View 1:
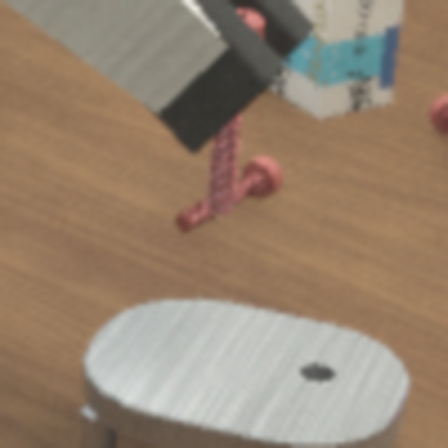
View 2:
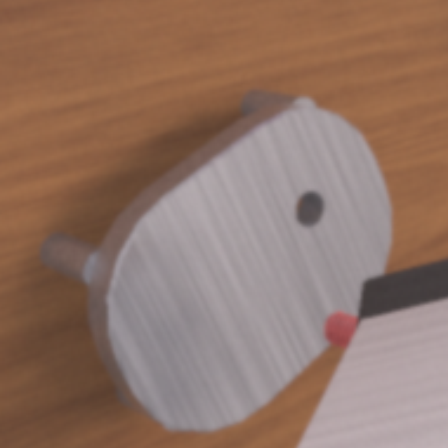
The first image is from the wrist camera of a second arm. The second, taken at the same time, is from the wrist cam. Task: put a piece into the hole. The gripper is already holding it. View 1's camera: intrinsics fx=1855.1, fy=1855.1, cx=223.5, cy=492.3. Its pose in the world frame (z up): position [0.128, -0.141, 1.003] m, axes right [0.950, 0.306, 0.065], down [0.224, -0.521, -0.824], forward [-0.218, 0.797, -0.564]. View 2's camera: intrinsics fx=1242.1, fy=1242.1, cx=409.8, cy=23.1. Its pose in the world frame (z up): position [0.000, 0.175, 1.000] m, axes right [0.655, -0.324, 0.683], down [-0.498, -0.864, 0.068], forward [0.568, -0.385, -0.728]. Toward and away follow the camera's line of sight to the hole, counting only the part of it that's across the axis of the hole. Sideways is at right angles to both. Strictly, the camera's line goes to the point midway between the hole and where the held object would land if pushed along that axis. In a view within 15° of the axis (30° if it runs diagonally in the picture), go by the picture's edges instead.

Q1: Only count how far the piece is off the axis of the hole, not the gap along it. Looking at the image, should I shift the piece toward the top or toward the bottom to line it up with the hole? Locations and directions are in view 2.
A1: Shift it toward the top of the image.
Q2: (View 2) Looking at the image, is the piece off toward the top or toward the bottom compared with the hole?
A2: It's off toward the bottom of the image.
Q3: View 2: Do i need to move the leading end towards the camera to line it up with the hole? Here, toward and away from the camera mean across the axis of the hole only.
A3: No
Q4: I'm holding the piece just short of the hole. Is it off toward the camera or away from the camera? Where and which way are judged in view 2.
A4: It's off toward the camera.
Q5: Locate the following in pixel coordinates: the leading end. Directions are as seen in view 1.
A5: [219, 210]
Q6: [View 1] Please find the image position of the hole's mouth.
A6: [317, 372]
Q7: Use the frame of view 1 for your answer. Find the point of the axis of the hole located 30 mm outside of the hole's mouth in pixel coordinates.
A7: [337, 185]
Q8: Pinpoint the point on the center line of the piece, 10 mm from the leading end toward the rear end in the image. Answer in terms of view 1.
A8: [225, 145]
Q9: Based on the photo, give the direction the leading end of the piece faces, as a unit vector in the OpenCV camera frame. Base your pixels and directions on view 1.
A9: [-0.08, 0.83, 0.55]
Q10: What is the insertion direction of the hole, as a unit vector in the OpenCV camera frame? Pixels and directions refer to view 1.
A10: [-0.06, 0.82, 0.56]
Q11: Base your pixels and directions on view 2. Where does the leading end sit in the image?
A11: [335, 327]
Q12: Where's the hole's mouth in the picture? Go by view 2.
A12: [309, 209]
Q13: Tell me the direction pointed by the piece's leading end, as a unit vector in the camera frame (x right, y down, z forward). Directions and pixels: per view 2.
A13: [-0.69, -0.05, 0.73]
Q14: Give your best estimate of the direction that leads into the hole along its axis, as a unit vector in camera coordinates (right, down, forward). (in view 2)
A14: [-0.68, -0.07, 0.73]
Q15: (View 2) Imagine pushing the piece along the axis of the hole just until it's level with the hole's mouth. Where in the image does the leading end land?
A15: [225, 284]
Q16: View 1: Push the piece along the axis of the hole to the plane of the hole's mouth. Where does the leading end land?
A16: [209, 351]
